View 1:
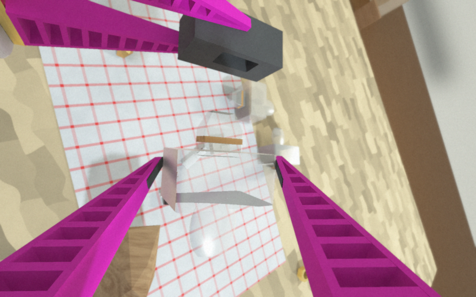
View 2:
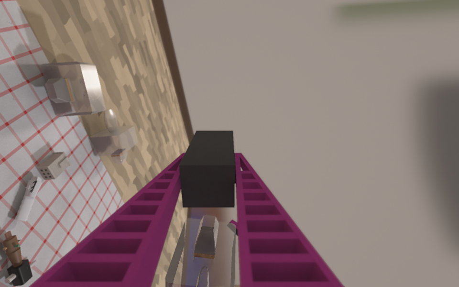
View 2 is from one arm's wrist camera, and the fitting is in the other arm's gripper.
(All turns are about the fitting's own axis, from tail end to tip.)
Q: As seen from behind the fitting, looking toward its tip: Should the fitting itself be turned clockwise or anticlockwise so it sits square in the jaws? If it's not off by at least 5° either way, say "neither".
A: Anticlockwise
